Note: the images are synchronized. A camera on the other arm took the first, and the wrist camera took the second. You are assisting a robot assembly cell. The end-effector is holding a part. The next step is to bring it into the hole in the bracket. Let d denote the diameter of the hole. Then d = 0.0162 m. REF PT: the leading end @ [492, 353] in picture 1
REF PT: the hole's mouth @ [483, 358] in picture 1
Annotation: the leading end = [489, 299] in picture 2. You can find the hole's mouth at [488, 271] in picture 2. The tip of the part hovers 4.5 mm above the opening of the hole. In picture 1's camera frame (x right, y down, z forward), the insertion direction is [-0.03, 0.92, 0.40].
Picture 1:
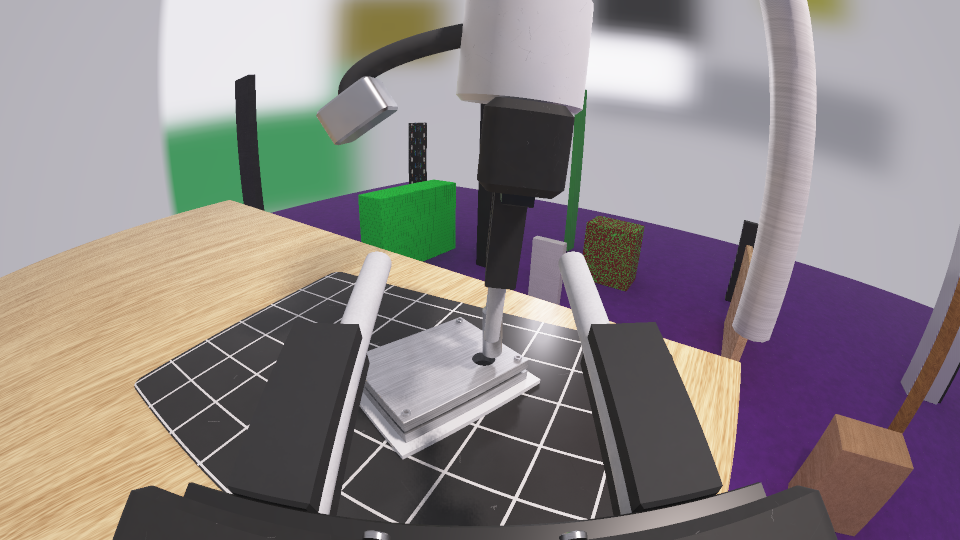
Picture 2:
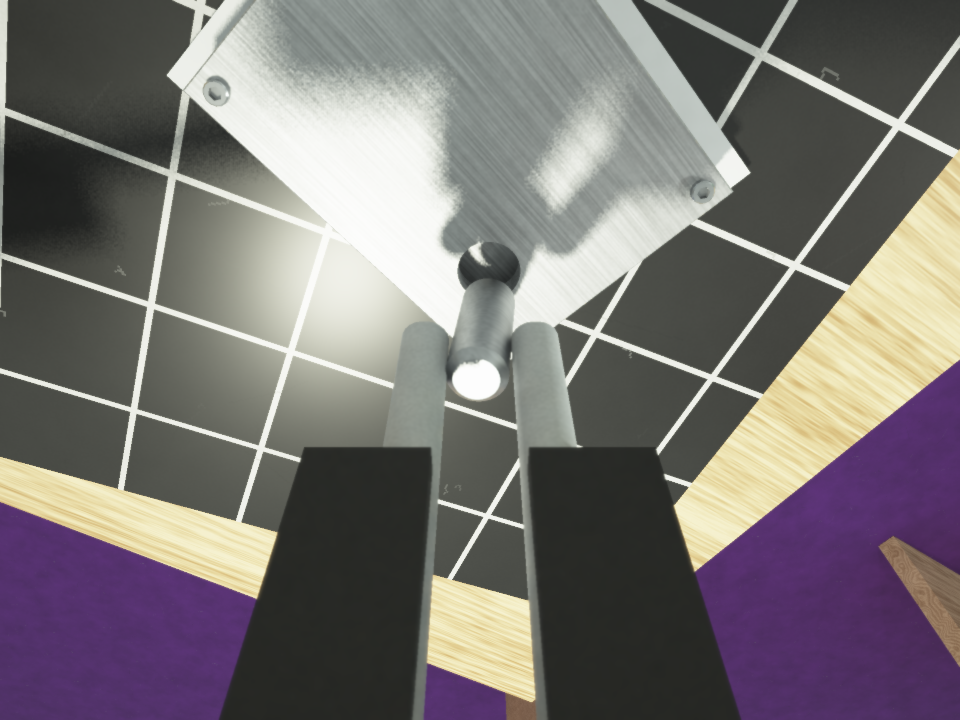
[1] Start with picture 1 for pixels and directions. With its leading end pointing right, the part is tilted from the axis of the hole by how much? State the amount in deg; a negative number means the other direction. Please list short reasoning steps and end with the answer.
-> Leading end at [492, 353]
10 mm back along its center line: [492, 342]
If it were straight, that would be at [492, 341]
The difference has a component of 0.5 px left
At about 1.48 px/mm, that's 0.5 / 1.48 = 0.3 mm
Its back end leans asin(0.3 / 10) = 2° that way, so its leading end points right
Answer: 2
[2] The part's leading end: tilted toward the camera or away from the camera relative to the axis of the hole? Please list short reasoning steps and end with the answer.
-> If it were straight, the part would be seen about 55° from end-on
It's seen about 50° from end-on
Its back end leans 55 - 50 = 5° toward the camera, so its leading end points away from the camera
Answer: Away
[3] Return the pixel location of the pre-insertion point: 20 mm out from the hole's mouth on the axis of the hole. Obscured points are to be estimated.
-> [484, 334]
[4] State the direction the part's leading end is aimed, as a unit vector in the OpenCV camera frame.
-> [0.01, 0.88, 0.47]
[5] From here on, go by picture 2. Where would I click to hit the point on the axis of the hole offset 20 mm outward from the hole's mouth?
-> [490, 308]
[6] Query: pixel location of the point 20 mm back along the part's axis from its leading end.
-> [483, 336]
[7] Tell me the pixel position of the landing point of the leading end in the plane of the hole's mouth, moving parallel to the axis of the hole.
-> [488, 291]
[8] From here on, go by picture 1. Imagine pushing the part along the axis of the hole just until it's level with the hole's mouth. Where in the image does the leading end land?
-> [491, 359]
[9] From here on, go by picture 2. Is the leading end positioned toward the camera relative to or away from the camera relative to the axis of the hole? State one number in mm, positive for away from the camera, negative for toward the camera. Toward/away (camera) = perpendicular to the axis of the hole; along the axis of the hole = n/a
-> 5.6
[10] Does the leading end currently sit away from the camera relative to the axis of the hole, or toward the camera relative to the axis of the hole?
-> Away
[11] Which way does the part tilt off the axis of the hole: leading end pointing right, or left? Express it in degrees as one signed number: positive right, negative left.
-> 5
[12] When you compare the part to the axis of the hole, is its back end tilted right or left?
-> Left
